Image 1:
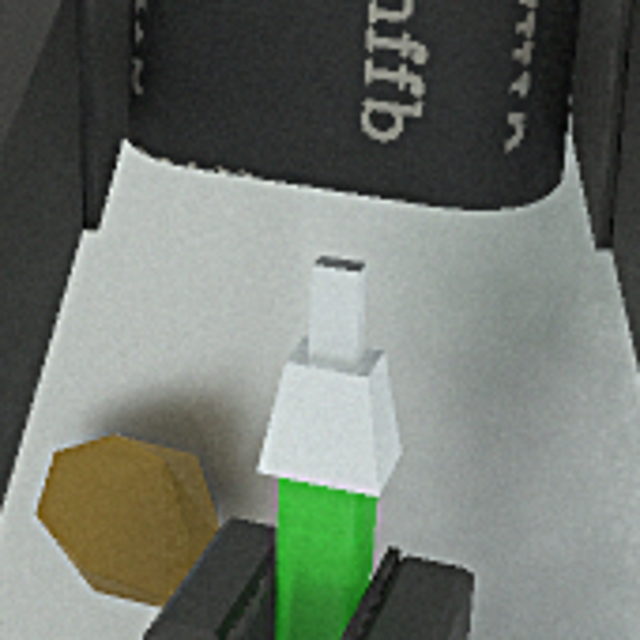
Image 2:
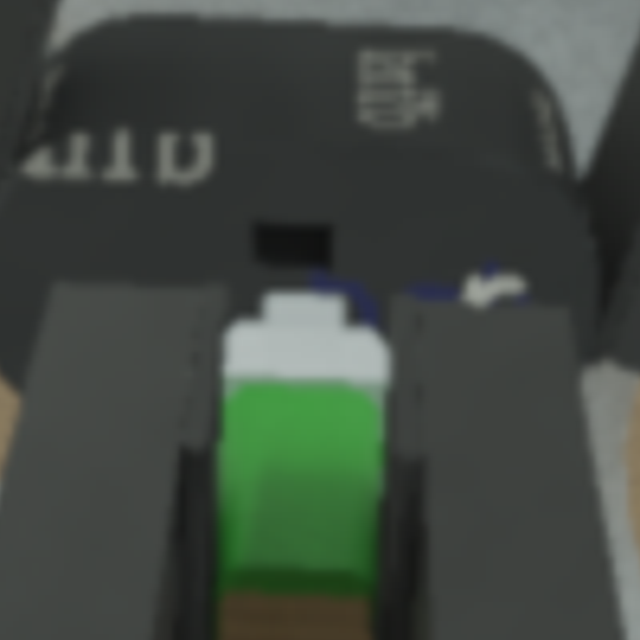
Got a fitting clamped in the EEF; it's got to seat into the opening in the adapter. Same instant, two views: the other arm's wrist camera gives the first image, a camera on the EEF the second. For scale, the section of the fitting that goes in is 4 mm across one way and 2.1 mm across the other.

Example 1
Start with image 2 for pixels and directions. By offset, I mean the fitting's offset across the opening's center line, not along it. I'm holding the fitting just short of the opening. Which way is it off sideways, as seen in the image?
Right.

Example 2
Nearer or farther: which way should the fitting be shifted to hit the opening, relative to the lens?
Nearer

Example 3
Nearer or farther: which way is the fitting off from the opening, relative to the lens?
Farther

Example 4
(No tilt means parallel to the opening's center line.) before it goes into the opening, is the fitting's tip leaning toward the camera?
yes

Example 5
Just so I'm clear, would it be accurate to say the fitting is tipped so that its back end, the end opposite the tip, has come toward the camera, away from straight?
No
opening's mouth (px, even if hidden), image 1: (333, 167)
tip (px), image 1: (339, 263)
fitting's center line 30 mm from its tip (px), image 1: (323, 593)
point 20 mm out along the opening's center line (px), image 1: (316, 403)
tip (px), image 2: (303, 312)
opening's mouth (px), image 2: (292, 246)
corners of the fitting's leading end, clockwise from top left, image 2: (267, 292), (342, 296), (340, 331), (265, 328)
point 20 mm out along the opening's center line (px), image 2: (283, 367)
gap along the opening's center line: 8.2 mm
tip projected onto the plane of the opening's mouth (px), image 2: (306, 265)
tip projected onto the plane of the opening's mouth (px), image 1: (347, 165)

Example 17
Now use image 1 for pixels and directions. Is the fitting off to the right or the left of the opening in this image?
The right

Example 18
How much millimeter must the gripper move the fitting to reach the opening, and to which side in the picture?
1.1 mm to the left

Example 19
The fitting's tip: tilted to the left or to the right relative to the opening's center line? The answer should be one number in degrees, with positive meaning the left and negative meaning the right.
+1
